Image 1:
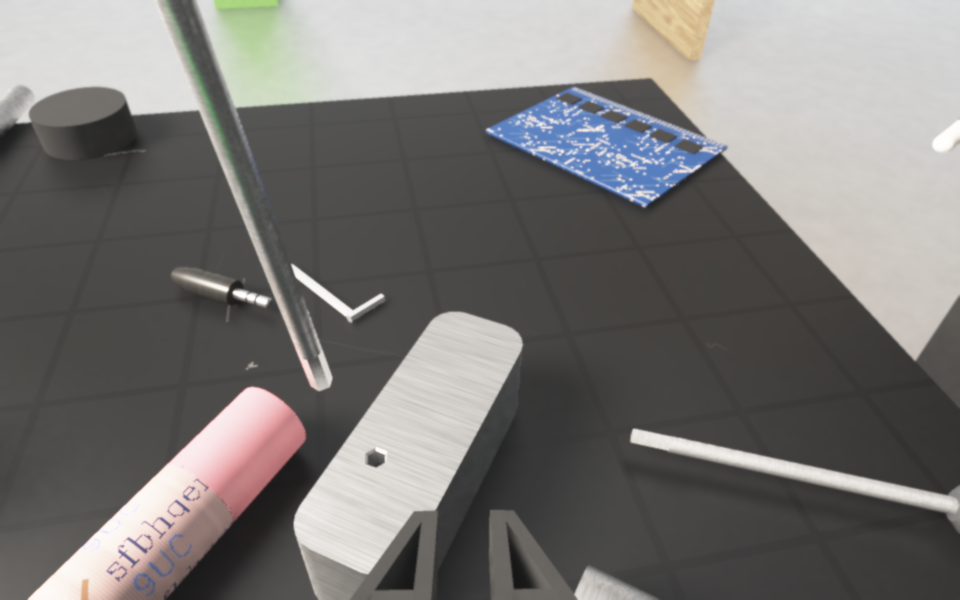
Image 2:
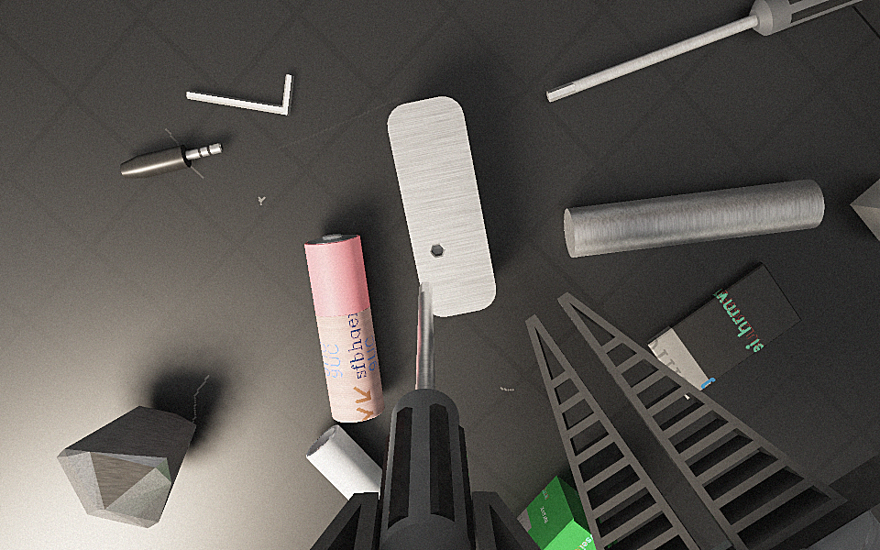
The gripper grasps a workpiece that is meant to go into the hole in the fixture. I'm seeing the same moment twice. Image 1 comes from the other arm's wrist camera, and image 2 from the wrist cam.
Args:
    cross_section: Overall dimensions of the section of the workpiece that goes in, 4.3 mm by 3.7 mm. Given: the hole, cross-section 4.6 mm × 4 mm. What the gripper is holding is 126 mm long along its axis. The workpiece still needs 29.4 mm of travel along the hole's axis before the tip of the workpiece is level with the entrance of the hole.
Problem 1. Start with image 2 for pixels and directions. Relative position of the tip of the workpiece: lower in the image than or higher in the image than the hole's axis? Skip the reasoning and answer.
Lower
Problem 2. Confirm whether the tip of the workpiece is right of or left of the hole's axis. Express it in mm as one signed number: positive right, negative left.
-4.3
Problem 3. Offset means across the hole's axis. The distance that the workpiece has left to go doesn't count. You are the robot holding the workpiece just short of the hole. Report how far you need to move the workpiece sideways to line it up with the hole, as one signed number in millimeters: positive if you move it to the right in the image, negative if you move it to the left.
+4.3 mm
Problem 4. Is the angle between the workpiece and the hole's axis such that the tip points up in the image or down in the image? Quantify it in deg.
7° up
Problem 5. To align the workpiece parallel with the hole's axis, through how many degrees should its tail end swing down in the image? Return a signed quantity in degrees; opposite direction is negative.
-7
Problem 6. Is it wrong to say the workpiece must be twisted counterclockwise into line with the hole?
No
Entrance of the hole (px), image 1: (376, 457)
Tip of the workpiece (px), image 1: (322, 382)
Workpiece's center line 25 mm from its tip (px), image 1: (288, 294)
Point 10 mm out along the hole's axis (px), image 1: (372, 430)
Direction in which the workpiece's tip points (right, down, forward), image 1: [0.05, 0.68, 0.73]
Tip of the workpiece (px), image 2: (425, 287)
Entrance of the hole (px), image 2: (437, 250)
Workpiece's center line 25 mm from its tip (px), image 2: (425, 315)
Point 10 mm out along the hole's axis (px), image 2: (438, 255)
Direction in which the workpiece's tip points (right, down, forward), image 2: [-0.02, -0.30, 0.95]
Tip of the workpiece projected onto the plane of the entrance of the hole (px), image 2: (425, 270)
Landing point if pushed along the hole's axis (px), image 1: (340, 470)
